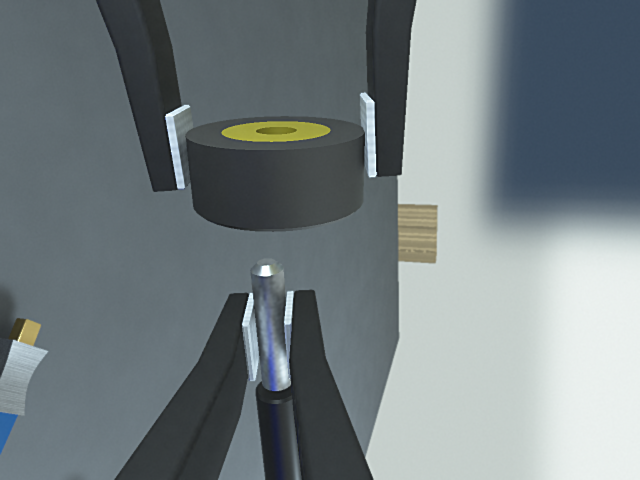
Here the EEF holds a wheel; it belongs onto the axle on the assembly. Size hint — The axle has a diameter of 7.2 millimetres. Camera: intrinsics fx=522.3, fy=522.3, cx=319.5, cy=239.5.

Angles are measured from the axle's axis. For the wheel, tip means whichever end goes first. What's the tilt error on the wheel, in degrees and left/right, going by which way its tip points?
2° left

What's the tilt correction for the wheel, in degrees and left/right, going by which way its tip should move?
2° right

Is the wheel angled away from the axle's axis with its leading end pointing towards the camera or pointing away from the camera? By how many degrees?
away, 1 degree

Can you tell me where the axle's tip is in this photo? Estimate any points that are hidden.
(266, 262)

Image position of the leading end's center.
(279, 202)

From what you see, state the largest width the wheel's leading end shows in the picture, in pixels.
170 px

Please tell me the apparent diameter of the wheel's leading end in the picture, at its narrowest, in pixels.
53 px

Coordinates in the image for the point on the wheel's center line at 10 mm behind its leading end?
(277, 155)

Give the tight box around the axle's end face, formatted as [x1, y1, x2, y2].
[256, 258, 275, 265]

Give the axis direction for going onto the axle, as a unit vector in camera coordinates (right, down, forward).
[0.05, 0.93, 0.37]

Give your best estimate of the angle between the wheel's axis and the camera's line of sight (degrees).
72 degrees

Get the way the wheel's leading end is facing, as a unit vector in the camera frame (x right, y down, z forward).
[0.01, 0.92, 0.38]

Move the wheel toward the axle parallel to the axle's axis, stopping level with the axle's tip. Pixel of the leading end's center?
(283, 258)

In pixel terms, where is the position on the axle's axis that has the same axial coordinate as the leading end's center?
(260, 205)
